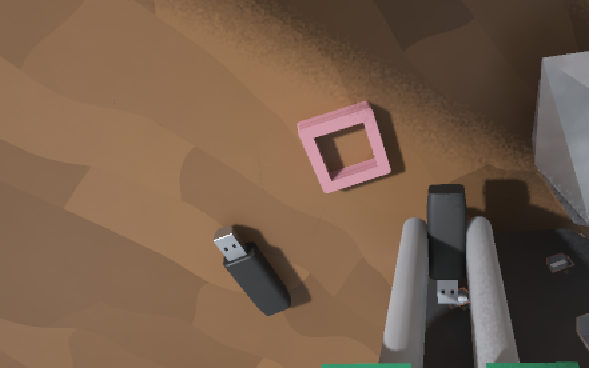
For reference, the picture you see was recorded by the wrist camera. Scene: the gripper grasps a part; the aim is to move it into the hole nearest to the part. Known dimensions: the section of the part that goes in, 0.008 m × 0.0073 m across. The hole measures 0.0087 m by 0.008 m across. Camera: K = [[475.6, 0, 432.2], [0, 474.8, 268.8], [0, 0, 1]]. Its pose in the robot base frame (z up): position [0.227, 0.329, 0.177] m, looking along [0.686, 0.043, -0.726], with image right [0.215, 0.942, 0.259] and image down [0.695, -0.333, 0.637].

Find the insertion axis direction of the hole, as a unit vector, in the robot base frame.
[1.00, 0.00, 0.00]
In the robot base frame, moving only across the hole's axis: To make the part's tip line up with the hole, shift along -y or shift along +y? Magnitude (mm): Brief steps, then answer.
Move right ≈ 4.6 mm, along [0.00, 1.00, 0.09]
Move farther from the camera ≈ 3.7 mm, along [0.00, 0.09, -1.00]
y: 4.6 × 1.0 + 3.7 × 0.09 = 4.9 mm
Answer: +y, 4.9 mm
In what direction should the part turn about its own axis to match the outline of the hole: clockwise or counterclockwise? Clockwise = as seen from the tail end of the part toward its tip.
counterclockwise
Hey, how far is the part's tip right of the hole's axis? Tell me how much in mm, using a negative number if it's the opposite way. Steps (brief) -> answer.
Tip at x=447, y=298, hole at x=459, y=297
Gap along the axis ≈ 5.0 mm
Pushed straight in, it lands at x=450, y=306
Its miss has a component of 11.1 px left
Scale that way ≈ 2.4 px/mm
Offset = 11.1 / 2.4 = 4.6 mm
Answer: -4.6
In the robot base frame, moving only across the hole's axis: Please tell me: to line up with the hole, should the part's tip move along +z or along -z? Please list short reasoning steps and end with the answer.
Move right ≈ 4.6 mm, along [0.00, 1.00, 0.09]
Move farther from the camera ≈ 3.7 mm, along [0.00, 0.09, -1.00]
z: 4.6 × 0.09 + 3.7 × -1.0 = -3.3 mm
Answer: -z
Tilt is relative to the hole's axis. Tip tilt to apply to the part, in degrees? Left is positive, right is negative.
-13°
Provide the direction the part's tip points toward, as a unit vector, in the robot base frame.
[0.95, -0.24, 0.20]
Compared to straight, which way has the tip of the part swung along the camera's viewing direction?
Toward the camera
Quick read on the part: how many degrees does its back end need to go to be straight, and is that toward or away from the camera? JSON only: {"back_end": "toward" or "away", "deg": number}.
{"back_end": "toward", "deg": 13}
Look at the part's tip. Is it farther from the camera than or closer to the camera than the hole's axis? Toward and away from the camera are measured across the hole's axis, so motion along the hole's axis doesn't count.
closer
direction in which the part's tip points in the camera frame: [0.03, 0.87, 0.49]
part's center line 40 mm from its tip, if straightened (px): x=425, y=224
